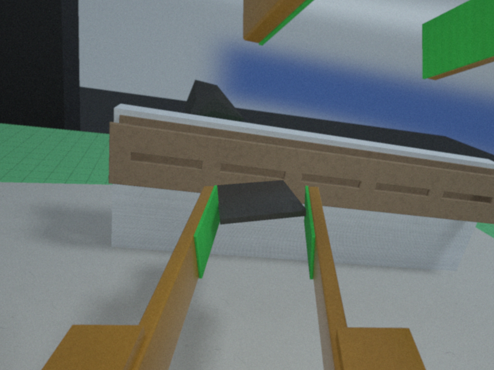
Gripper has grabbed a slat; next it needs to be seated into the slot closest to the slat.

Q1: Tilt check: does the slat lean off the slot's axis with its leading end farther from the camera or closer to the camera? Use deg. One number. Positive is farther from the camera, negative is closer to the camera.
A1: 6
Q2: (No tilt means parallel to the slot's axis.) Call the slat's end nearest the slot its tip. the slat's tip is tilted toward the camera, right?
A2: no
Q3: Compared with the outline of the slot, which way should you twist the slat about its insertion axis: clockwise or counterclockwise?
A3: Twist it clockwise.
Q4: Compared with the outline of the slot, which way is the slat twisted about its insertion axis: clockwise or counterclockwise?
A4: It's twisted counterclockwise.
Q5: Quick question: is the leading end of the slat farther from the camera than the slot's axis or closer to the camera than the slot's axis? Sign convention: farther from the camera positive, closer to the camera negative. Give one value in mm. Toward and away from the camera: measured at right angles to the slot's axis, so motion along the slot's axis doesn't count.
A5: 0.5
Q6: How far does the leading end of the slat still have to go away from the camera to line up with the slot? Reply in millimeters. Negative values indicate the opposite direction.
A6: -0.5
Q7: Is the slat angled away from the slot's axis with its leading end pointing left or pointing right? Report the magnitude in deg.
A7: left, 4°
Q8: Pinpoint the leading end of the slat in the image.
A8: (250, 184)
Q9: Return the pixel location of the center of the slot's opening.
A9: (253, 171)
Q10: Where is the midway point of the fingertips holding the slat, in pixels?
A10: (261, 203)
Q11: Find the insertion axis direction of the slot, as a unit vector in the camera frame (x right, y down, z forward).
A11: [-0.15, -0.37, 0.92]
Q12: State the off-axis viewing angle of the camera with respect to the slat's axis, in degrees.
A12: 18°
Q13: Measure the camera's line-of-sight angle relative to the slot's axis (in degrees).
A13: 21°
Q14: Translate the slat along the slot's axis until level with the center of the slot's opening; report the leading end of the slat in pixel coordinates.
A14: (248, 173)
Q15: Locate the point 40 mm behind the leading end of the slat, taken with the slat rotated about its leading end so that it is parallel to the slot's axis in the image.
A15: (258, 227)
